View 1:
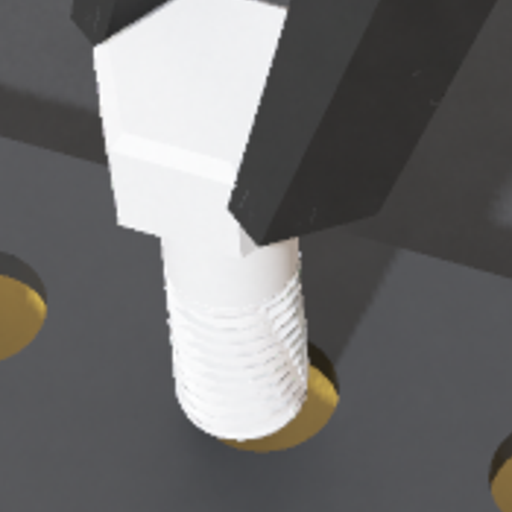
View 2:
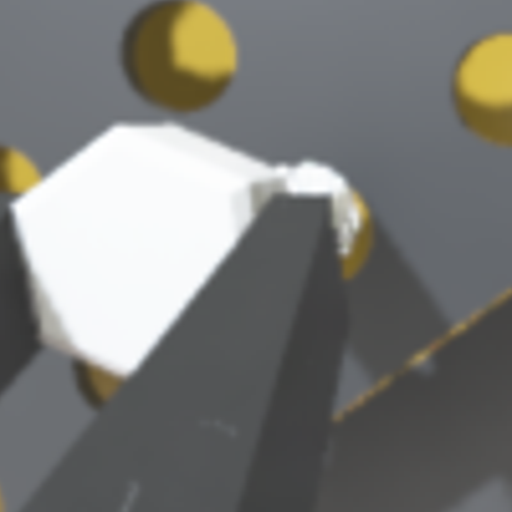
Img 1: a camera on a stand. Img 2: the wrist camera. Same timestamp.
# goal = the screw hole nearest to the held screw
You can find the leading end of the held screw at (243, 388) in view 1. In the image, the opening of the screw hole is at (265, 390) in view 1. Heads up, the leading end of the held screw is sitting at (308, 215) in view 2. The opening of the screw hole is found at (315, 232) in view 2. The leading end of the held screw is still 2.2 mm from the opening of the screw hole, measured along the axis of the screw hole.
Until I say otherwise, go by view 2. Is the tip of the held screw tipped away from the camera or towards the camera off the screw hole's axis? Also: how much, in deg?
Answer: 0 deg
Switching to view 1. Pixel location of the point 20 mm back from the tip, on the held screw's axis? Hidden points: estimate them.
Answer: (231, 254)
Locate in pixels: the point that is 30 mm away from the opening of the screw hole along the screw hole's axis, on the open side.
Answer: (246, 186)
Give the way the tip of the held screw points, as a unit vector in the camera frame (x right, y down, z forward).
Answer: [-0.01, 0.61, 0.79]
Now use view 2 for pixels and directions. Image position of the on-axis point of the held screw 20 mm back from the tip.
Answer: (247, 232)
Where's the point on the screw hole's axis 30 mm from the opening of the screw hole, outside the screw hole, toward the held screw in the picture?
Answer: (220, 263)
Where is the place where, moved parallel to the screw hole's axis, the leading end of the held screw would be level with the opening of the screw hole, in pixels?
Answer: (314, 213)
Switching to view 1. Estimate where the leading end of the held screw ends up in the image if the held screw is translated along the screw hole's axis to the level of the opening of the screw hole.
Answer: (244, 402)
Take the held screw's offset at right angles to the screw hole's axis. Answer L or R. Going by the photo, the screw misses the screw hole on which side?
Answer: L
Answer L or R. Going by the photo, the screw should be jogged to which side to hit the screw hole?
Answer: R
